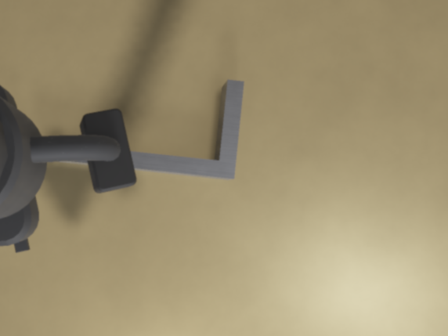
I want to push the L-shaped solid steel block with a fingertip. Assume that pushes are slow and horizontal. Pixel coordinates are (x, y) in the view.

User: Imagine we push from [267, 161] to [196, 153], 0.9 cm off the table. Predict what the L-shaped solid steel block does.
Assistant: It slides along with almost no turn.

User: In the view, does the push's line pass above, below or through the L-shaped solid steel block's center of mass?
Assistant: Through it

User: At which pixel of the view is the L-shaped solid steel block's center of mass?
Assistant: [166, 150]

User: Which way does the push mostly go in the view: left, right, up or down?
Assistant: left
